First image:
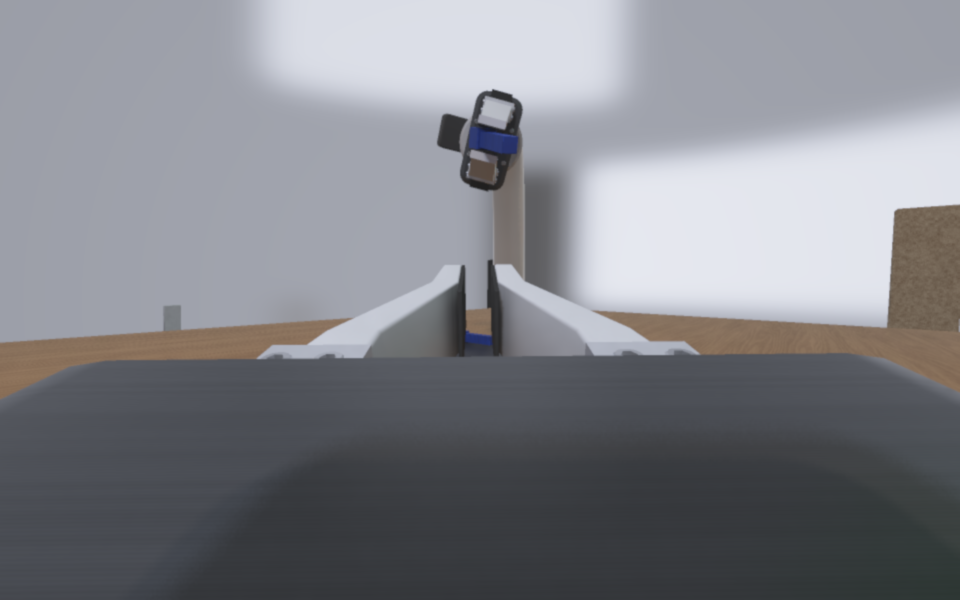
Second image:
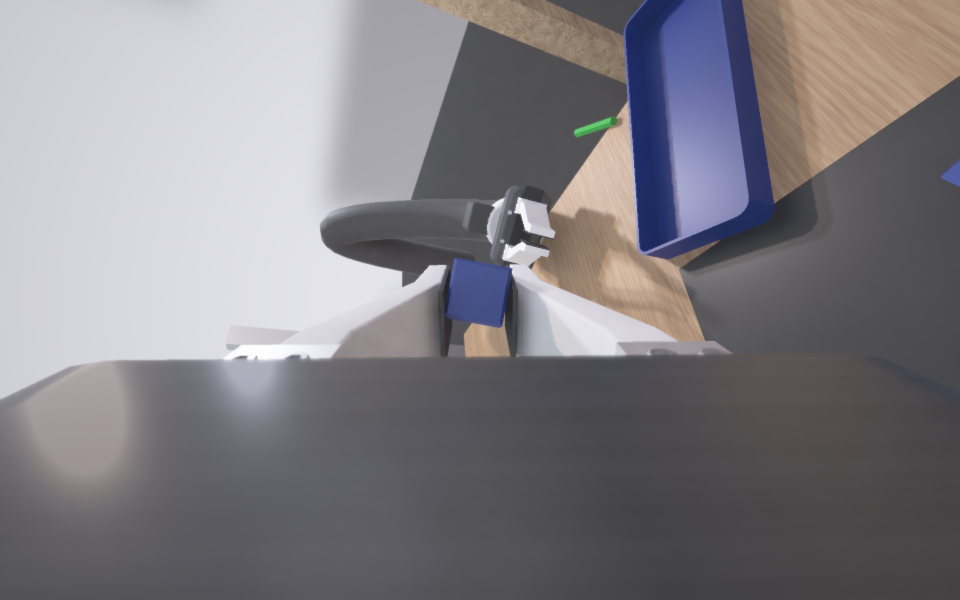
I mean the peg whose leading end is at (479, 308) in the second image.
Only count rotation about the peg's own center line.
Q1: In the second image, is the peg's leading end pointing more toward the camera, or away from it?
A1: away
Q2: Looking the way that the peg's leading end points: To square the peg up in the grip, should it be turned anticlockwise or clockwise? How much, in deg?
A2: 10.9° anticlockwise
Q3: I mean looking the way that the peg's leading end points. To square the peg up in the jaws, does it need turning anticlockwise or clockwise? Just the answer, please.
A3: anticlockwise
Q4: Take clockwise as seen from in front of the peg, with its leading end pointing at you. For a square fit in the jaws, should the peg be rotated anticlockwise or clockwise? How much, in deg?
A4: 10.9° clockwise
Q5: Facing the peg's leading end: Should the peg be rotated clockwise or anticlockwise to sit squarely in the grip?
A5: clockwise
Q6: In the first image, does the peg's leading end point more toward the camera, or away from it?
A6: toward
